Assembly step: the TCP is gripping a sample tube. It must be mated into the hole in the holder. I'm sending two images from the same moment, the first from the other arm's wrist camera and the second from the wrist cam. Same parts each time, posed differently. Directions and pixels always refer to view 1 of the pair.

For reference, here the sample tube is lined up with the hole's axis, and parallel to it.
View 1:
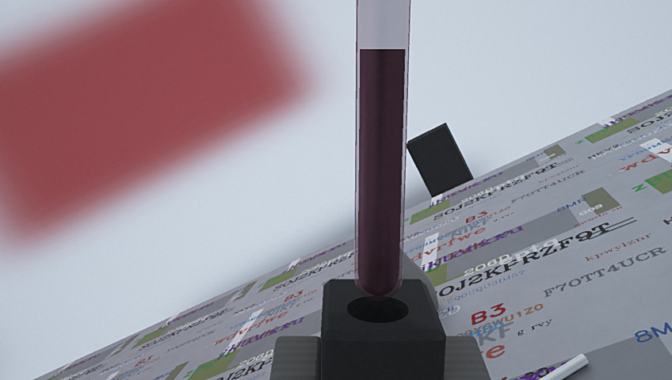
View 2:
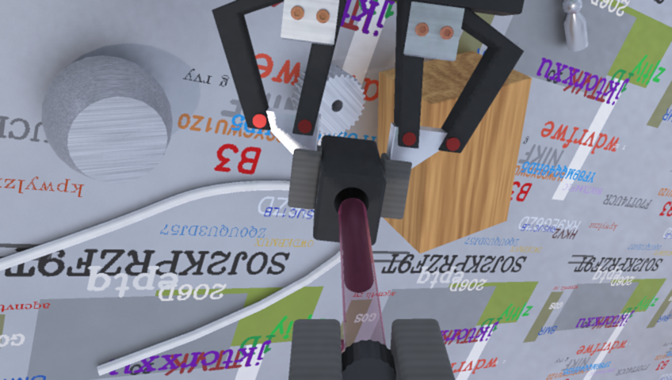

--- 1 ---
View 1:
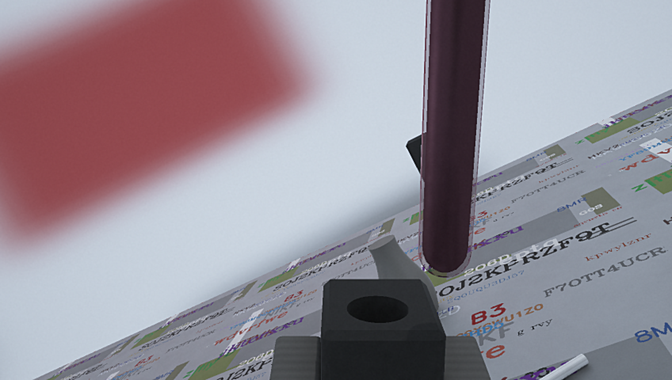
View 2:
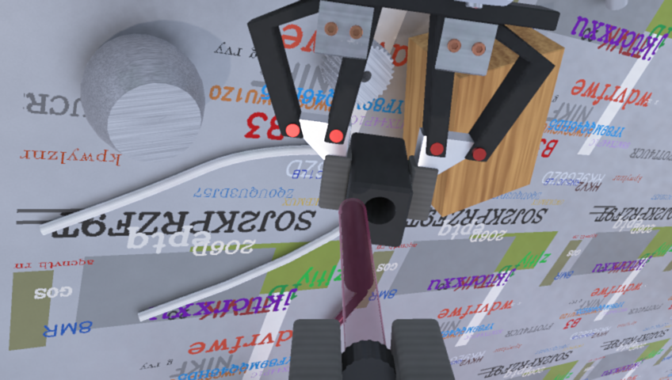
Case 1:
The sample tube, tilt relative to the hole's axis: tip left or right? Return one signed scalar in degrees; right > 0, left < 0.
0

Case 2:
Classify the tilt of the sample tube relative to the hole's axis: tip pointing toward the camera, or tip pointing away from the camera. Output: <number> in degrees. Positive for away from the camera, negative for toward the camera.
9
